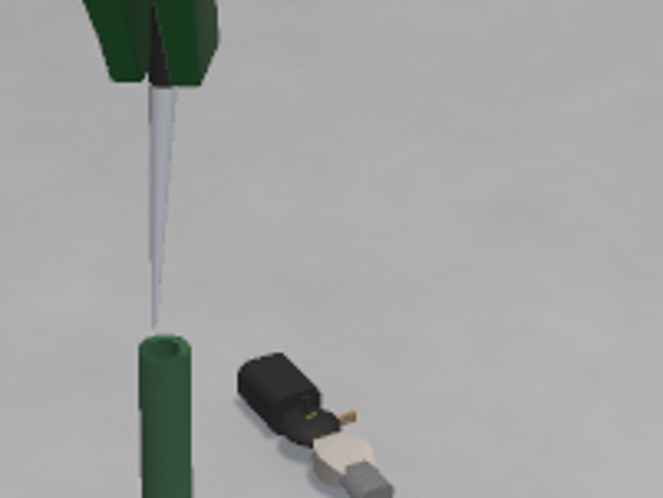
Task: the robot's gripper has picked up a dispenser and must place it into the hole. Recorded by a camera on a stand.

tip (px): x=154, y=327
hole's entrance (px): x=164, y=348
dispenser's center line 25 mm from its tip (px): x=158, y=207
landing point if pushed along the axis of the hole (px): x=154, y=348
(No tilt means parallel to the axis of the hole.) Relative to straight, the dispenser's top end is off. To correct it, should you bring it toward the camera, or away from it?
toward
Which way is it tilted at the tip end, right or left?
left
